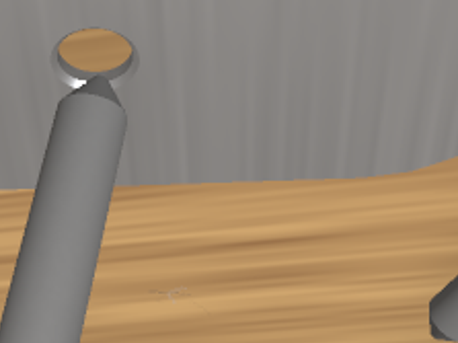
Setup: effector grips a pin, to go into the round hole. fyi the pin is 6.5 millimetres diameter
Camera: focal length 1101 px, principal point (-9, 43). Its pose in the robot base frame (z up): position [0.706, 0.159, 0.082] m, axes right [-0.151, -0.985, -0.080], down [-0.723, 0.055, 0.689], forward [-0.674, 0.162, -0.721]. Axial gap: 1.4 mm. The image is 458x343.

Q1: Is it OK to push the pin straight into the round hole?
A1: Not yet. Tilt the pin's rear end 11° to the right and 10° toward the viewer, pivoting on its tip. Shift the pin 1 mm to the left and 1 mm toward the viewer. Then push it straight in.
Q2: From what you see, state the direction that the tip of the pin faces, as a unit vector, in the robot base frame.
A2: [0.16, -0.20, -0.97]
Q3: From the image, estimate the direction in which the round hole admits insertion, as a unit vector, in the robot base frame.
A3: [0.00, 0.00, -1.00]
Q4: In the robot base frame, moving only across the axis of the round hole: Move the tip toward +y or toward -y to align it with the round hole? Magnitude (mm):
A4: 0 mm
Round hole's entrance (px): (94, 60)
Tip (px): (100, 79)
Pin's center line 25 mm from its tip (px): (40, 331)
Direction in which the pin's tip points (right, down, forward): [0.25, -0.79, 0.56]
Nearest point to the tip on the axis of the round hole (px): (94, 71)
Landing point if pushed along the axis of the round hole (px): (100, 69)
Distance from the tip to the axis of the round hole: 1 mm
